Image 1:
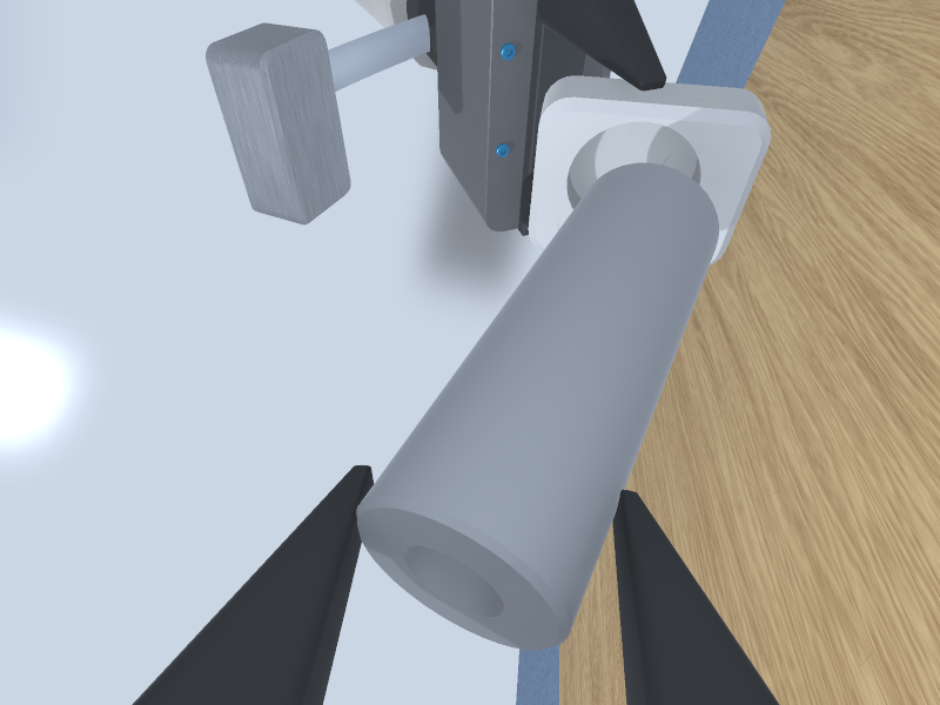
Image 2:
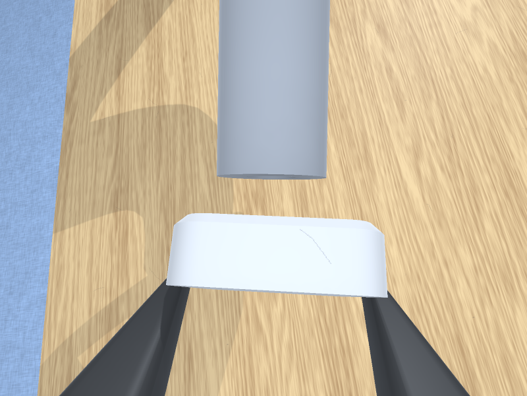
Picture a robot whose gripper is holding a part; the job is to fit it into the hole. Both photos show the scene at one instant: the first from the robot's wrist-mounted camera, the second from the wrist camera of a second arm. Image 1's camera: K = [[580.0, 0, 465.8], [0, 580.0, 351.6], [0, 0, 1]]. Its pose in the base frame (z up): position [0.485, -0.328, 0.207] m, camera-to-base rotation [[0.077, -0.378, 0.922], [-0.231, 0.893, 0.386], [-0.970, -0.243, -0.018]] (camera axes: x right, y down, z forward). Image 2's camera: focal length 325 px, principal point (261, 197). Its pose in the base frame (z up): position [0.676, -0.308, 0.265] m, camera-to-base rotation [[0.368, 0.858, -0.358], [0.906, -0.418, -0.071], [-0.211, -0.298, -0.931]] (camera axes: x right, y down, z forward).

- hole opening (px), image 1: (631, 184)
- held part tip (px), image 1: (645, 229)
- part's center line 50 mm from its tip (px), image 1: (575, 356)
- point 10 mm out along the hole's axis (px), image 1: (632, 204)
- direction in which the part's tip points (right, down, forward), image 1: [0.46, -0.63, 0.62]
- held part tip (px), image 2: (271, 177)
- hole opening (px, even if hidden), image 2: (265, 234)
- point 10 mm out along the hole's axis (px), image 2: (267, 202)
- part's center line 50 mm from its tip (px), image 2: (274, 20)
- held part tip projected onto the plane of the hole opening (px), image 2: (268, 236)
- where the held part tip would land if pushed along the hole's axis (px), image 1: (643, 188)
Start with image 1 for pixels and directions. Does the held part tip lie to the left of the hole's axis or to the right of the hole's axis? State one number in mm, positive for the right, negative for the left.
3
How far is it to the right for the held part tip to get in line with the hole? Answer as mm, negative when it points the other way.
-3
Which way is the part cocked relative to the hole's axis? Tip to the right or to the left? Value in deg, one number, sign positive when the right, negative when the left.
17
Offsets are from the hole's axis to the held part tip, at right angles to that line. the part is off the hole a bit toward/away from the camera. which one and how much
away, 2 mm
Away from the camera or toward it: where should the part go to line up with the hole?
Toward it
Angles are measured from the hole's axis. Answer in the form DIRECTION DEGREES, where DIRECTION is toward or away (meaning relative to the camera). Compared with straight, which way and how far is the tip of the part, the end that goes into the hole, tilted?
away 6
